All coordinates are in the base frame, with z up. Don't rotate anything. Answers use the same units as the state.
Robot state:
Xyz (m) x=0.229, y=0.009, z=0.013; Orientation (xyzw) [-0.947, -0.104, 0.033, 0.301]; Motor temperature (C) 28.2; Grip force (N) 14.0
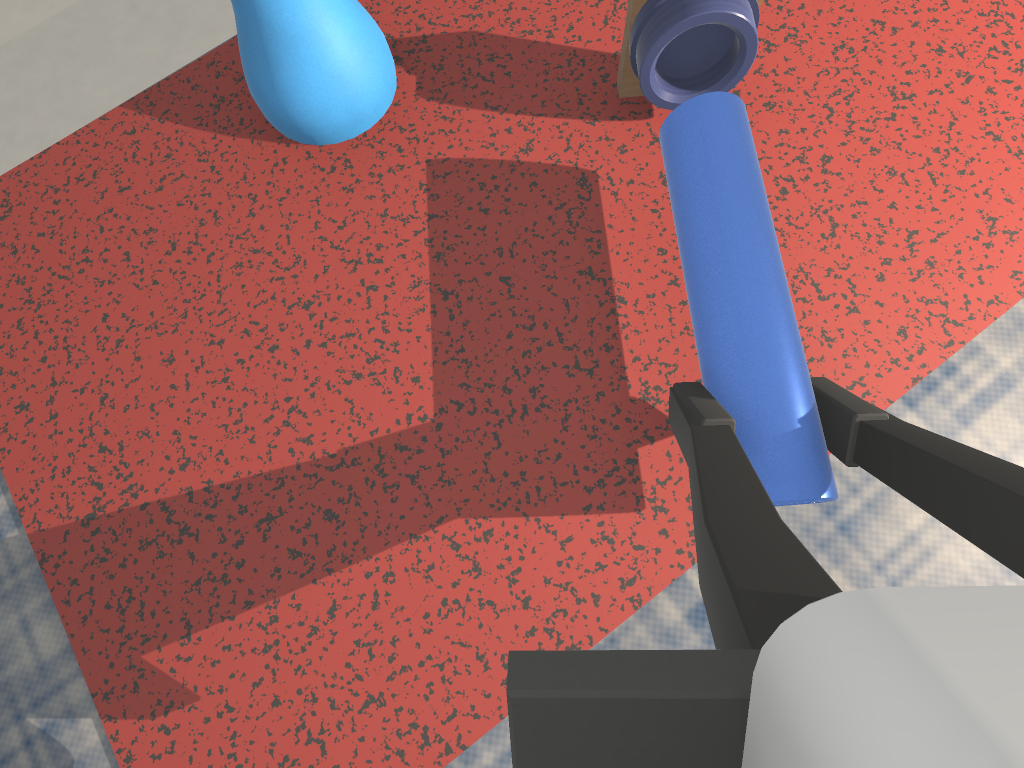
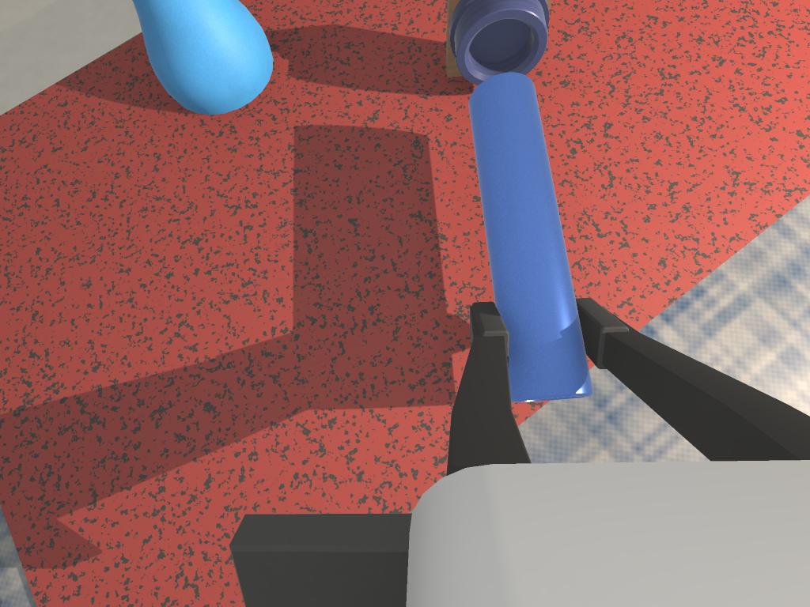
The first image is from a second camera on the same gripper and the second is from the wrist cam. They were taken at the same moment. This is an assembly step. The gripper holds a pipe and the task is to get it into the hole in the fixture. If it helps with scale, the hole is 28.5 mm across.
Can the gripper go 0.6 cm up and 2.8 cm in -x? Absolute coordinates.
x=0.201, y=0.009, z=0.019
